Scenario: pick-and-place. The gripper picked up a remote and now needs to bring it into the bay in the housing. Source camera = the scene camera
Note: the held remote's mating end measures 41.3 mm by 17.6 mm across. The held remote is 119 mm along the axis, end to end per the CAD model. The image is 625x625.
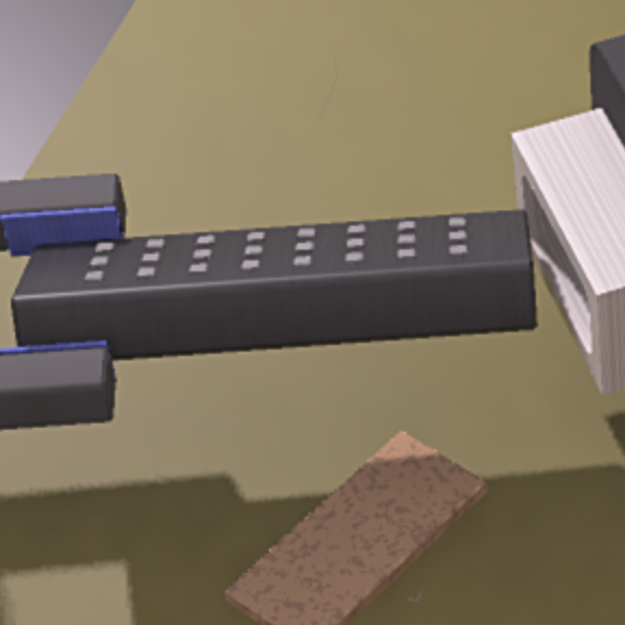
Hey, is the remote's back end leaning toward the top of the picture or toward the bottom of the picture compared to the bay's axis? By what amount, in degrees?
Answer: 12° up
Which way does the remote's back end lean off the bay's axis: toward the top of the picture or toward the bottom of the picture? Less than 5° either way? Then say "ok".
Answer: up
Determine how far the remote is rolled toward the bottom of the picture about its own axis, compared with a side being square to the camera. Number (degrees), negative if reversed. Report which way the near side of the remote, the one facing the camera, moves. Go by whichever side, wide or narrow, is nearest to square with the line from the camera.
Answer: +19
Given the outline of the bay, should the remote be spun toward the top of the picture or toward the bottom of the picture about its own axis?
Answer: down
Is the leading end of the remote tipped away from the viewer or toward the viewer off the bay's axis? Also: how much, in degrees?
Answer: 10° toward
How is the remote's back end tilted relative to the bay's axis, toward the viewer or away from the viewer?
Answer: away
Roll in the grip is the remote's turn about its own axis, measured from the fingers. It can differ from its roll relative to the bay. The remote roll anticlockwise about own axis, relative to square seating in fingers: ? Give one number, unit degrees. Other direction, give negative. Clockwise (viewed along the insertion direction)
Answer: +26
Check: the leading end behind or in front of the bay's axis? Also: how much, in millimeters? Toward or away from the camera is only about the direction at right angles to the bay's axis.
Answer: Hard to tell from this view: somewhere between 2 mm in front and 9 mm behind. I'd look again from closer, or from another side.
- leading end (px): (532, 268)
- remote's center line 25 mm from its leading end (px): (426, 275)
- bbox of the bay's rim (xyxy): [520, 166, 592, 361]
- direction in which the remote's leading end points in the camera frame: [1.00, -0.07, 0.04]
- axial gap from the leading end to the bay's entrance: 6 mm
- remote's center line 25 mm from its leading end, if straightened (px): (432, 297)
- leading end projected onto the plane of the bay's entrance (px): (555, 261)
